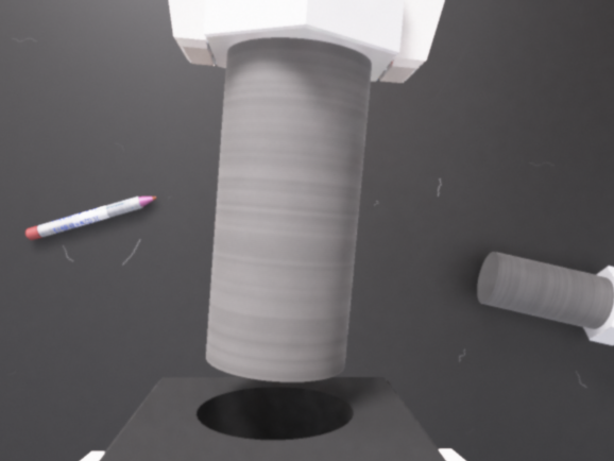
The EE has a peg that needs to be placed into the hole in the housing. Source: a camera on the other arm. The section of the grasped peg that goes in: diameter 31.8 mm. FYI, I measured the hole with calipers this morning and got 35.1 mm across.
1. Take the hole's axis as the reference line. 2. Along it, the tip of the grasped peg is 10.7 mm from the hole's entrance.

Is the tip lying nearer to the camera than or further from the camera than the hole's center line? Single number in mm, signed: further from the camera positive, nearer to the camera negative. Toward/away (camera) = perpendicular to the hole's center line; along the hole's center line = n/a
+3

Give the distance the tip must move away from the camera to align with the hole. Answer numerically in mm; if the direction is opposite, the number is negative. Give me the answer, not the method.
-3

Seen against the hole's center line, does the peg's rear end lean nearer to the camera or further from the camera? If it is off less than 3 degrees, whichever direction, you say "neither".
neither
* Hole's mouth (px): (275, 409)
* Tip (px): (275, 359)
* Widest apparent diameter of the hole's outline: 157 px
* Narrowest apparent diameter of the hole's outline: 53 px
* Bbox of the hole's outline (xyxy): [196, 387, 353, 440]
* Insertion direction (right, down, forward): [-0.01, 1.00, 0.05]
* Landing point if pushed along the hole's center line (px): (275, 405)
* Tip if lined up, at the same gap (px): (275, 363)
